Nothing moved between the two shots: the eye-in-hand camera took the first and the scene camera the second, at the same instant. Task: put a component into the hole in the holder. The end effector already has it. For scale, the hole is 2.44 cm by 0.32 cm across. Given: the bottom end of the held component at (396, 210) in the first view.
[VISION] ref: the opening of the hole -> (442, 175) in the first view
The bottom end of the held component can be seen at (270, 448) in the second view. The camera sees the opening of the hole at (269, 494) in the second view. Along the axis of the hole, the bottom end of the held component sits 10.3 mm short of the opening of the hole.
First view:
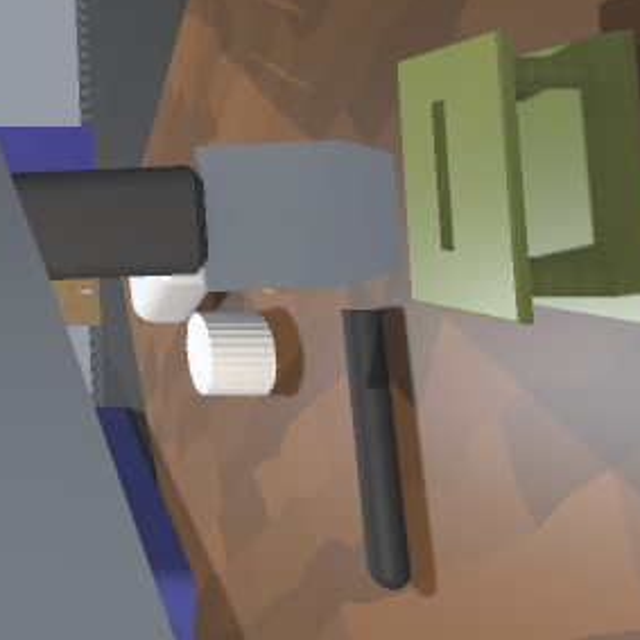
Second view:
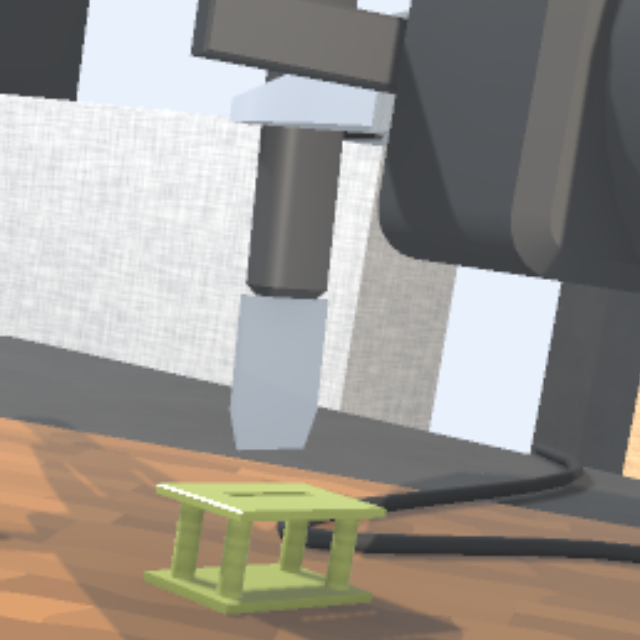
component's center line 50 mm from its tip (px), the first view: (78, 223)
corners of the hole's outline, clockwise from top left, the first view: (431, 102), (443, 99), (454, 251), (441, 249)
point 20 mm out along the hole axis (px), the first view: (321, 174)
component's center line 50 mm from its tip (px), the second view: (295, 199)
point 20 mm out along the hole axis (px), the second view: (284, 399)
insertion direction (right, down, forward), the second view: [-0.15, 0.98, 0.15]
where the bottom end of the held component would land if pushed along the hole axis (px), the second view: (262, 498)
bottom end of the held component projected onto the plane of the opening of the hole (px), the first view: (460, 210)

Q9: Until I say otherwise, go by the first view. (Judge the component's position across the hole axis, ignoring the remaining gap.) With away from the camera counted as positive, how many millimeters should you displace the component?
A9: 4 mm

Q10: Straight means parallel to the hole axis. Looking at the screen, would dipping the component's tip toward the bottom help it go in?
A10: Yes

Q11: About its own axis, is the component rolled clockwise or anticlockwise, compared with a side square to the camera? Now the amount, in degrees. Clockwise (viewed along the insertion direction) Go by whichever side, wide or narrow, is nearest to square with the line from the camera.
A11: clockwise, 4 degrees

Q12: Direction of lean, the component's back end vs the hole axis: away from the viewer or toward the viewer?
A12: away

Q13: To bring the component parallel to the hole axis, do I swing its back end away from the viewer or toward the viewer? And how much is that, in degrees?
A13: toward, 2 degrees

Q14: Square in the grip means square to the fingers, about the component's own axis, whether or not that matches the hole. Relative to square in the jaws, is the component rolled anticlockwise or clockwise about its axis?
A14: anticlockwise

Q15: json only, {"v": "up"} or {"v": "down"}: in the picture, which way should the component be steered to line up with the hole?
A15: {"v": "up"}
